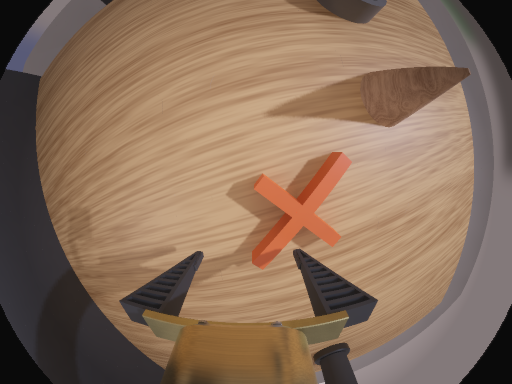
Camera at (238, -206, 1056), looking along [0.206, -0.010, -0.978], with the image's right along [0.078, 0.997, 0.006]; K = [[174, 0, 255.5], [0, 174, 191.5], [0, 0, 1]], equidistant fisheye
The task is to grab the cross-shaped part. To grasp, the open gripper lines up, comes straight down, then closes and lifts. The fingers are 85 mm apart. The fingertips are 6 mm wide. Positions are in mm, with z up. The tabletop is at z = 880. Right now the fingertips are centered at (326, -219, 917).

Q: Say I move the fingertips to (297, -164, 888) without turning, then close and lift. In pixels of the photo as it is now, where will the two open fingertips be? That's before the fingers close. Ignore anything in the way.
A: (258, 211) and (336, 207)

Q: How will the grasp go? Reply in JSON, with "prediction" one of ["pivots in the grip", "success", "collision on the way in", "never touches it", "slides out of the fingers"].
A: {"prediction": "success"}
